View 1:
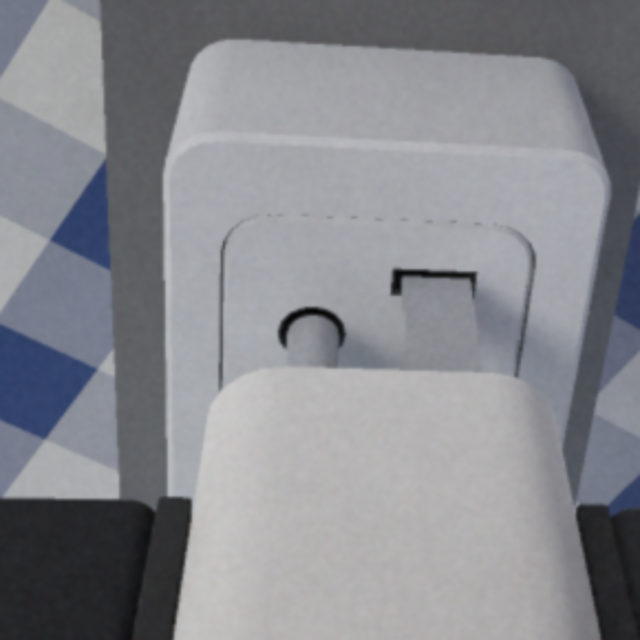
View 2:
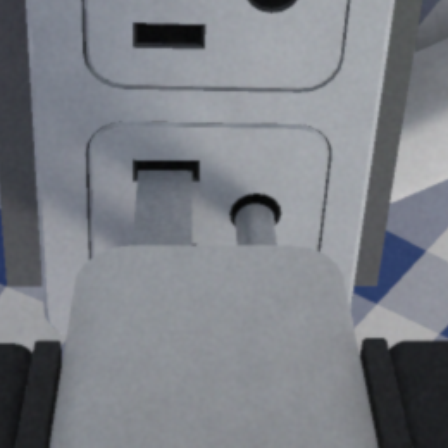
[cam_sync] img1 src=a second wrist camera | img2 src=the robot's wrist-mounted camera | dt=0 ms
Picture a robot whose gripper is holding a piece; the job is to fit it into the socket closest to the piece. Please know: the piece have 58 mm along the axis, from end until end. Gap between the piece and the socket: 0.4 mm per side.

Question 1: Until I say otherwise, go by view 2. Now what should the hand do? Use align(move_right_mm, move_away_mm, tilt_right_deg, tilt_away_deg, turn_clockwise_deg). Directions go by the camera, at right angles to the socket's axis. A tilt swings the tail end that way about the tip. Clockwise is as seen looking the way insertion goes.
align(0.1, -0.3, 0, 0, 0)
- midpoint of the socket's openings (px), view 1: [373, 335]
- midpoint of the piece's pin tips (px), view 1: [375, 334]
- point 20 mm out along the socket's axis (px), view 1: [376, 494]
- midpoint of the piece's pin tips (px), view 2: [206, 216]
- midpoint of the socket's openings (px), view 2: [207, 213]
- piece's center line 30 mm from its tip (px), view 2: [210, 420]
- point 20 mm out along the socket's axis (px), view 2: [210, 336]
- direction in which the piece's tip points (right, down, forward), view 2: [-0.08, -0.48, 0.88]
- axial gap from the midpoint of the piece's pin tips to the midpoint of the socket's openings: 0.0002 m
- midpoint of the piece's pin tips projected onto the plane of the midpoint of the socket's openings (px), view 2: [206, 215]
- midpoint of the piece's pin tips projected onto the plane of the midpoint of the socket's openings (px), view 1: [375, 333]
